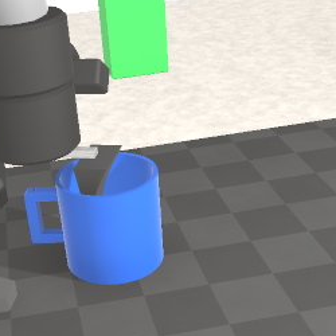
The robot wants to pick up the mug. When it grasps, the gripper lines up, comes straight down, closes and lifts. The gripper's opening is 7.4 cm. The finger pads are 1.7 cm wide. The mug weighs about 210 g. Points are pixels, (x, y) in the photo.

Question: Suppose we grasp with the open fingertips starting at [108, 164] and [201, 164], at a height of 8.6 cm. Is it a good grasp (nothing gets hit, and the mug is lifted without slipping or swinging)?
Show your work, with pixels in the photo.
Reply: Way in: clear.
Between the pads: nothing. They close 0.7 cm short of it.
Answer: No
